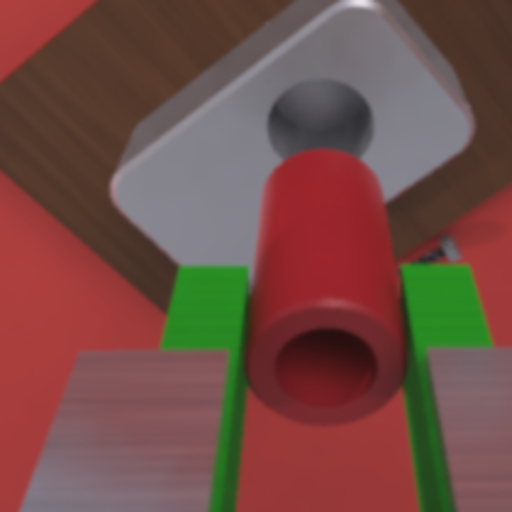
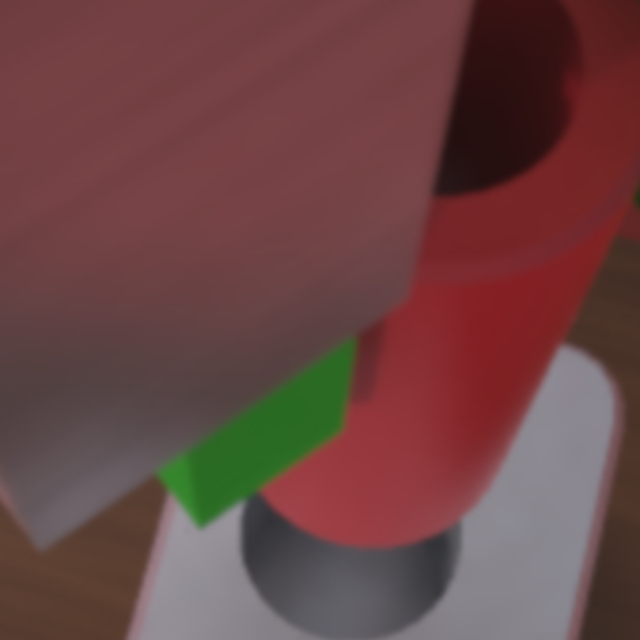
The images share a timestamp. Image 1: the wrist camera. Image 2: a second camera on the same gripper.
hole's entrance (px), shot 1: [320, 127]
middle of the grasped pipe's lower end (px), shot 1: [322, 202]
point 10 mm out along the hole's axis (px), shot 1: [321, 145]
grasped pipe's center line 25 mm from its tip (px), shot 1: [324, 273]
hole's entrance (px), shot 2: [350, 534]
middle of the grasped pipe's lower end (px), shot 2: [372, 415]
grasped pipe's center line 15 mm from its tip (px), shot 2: [386, 344]
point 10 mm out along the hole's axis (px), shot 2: [355, 507]
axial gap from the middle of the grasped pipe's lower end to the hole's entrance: 37 mm
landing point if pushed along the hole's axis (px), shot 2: [349, 534]
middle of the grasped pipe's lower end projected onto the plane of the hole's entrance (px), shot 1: [320, 127]
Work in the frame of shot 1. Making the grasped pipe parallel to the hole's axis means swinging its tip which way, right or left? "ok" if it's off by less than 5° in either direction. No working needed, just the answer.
ok
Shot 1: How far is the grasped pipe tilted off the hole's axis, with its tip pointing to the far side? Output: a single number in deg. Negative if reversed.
0
